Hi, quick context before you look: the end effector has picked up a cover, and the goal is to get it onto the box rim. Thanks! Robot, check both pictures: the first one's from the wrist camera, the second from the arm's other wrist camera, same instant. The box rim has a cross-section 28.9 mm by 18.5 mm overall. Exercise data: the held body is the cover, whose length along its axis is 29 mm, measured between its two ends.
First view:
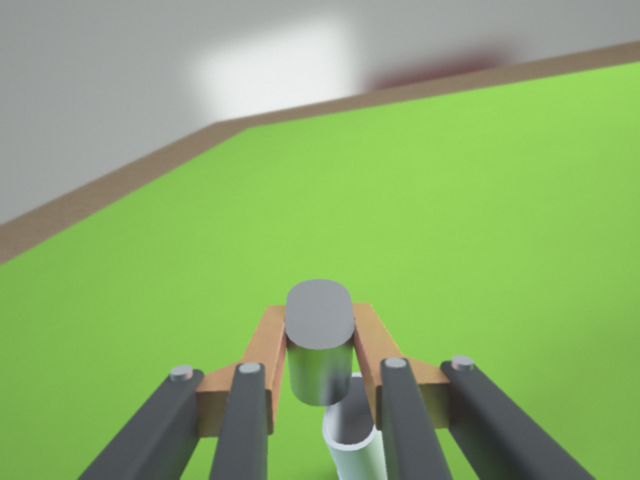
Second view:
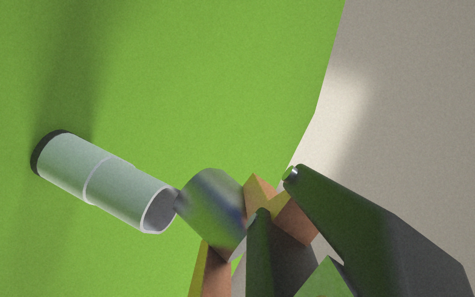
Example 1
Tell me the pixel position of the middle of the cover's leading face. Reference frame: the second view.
(199, 189)
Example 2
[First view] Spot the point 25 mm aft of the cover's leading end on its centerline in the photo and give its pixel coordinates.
(319, 318)
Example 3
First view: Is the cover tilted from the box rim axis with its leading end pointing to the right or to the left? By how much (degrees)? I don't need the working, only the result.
left, 13°
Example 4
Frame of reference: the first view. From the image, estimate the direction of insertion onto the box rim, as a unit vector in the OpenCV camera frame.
[0.26, 0.84, 0.48]
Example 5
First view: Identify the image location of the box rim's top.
(351, 407)
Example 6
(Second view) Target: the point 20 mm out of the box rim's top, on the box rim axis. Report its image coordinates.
(209, 235)
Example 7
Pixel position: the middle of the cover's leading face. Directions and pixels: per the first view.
(320, 366)
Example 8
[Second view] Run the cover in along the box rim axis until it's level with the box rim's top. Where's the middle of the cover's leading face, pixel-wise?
(191, 185)
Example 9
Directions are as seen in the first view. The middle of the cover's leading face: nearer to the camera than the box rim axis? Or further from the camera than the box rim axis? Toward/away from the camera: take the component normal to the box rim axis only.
further
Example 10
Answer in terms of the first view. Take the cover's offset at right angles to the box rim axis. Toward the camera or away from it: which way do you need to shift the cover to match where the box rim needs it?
Toward
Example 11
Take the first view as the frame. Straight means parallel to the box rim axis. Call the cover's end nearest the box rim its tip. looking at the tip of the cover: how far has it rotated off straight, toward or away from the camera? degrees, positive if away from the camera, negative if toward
+7°
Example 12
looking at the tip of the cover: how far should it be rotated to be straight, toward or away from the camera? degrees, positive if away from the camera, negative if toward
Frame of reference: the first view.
-7°
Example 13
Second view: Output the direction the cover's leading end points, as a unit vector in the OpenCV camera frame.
[-0.74, -0.59, 0.32]
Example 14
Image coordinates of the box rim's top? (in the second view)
(163, 210)
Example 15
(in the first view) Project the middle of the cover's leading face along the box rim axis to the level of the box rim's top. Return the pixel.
(323, 374)
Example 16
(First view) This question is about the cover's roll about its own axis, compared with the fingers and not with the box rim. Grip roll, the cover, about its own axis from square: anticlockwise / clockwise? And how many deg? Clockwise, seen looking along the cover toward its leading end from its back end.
0°
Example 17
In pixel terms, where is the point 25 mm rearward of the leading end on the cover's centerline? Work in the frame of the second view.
(244, 229)
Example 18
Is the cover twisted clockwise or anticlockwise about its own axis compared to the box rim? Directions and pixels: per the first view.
anticlockwise
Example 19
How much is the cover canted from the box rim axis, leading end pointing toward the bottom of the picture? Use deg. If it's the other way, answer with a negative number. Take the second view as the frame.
-15
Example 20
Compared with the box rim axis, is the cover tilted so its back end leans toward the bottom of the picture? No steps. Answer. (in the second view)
yes
